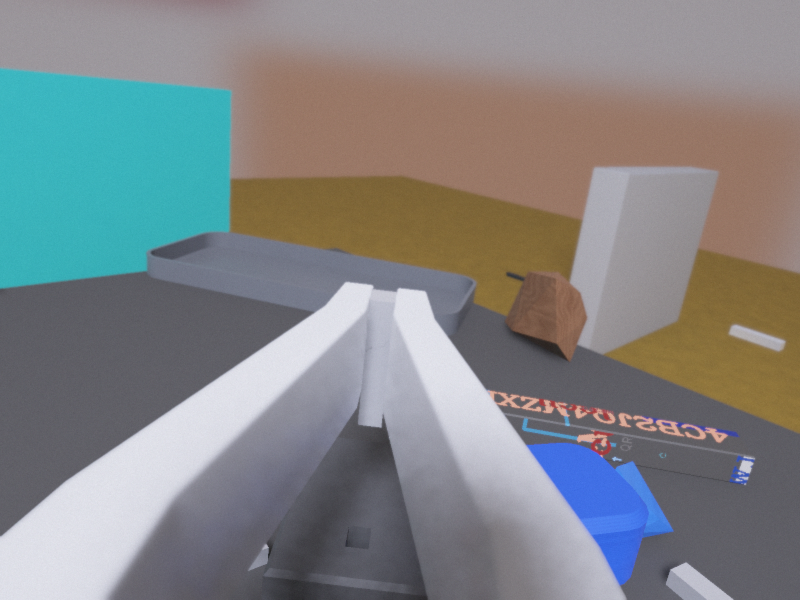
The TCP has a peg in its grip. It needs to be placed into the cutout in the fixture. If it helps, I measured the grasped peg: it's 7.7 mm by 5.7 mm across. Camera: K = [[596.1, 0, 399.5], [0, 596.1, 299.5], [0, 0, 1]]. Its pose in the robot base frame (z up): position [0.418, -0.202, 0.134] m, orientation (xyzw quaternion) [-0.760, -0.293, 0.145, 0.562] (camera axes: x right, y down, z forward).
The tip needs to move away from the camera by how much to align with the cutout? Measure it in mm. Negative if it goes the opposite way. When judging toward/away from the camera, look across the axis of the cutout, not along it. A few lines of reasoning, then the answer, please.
Tip at (370, 417), cutout at (358, 537)
Gap along the axis ≈ 38.7 mm
Pushed straight in, it lands at (357, 543)
Its miss has a component of 6.3 px toward the camera
Scale that way ≈ 2.62 px/mm
Offset = 6.3 / 2.62 = 2.4 mm
Answer: 2.4
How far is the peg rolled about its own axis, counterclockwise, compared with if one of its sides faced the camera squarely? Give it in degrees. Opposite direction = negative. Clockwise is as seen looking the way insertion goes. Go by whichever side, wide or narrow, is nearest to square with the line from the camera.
-2
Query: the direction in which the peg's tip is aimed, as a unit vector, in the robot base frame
[0.00, 0.00, -1.00]
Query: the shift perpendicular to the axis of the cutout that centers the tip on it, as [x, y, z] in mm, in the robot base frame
[-1.4, 1.9, 0.0]
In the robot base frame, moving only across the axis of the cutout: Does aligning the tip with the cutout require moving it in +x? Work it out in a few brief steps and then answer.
Move right ≈ 0.0 mm, along [0.80, 0.61, 0.00]
Move away from the camera ≈ 2.4 mm, along [-0.61, 0.80, 0.00]
x: 0.0 × 0.8 + 2.4 × -0.61 = -1.5 mm
Answer: No
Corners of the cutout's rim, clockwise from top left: (348, 525), (371, 528), (368, 549), (345, 546)
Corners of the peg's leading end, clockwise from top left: (361, 408), (383, 411), (381, 427), (357, 424)
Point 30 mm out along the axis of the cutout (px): (368, 442)
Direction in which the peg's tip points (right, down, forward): [-0.11, 0.94, 0.33]
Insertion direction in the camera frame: [-0.11, 0.94, 0.33]
